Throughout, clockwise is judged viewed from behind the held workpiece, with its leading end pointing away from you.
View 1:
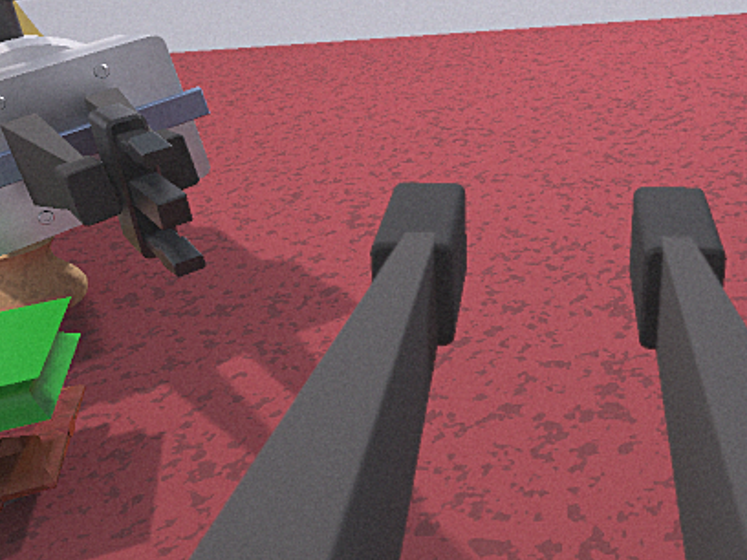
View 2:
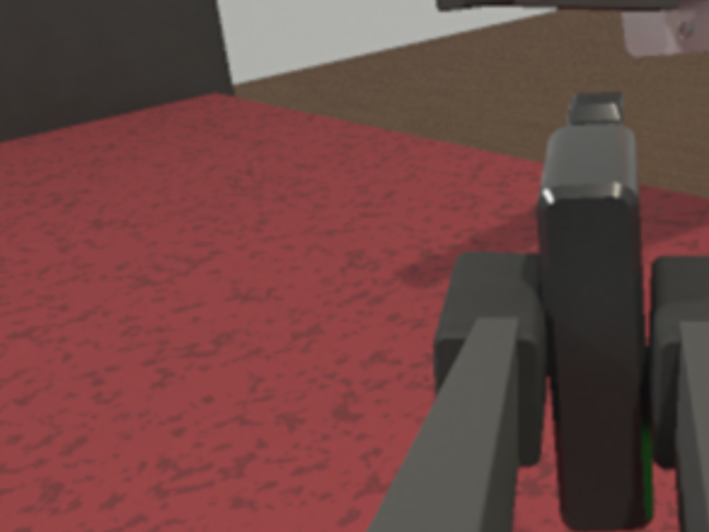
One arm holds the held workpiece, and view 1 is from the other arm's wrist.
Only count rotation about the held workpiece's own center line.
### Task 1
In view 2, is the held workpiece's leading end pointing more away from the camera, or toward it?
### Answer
away
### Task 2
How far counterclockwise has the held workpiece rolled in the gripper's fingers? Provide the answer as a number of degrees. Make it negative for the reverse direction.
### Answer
4
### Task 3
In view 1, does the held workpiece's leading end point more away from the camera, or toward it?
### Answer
toward
